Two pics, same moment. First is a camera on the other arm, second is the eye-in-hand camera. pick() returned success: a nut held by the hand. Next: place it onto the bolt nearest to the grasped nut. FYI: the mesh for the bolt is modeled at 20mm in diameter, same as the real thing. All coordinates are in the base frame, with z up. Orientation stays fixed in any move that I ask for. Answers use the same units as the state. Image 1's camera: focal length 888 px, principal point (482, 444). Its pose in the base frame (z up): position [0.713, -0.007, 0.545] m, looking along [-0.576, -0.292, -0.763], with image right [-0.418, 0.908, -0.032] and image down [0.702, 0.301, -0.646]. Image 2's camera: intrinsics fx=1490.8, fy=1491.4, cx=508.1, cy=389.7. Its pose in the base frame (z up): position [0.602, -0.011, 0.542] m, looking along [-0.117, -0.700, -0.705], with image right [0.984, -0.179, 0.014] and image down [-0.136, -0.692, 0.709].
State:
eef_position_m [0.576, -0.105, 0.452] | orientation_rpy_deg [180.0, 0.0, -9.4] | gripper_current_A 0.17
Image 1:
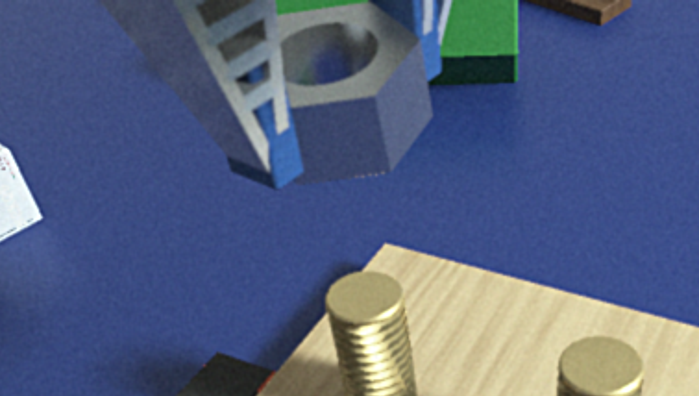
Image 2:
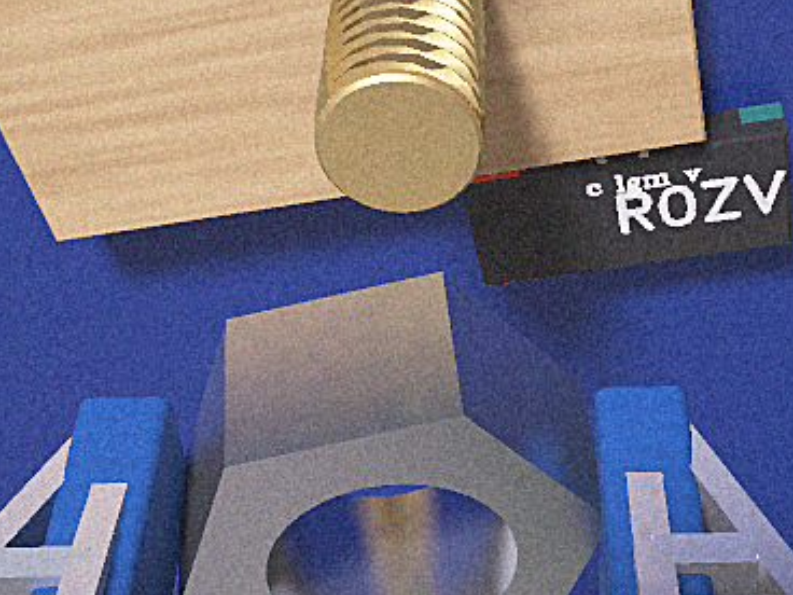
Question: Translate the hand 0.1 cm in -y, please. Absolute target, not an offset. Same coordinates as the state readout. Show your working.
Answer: Now at [0.576, -0.105, 0.452]
Move by [0.000, -0.001, 0.000]
x: 0.576 + 0.000 = 0.576
y: -0.105 - 0.001 = -0.106
z: 0.452 + 0.000 = 0.452
=> [0.576, -0.106, 0.452]
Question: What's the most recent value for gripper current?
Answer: 0.17 A
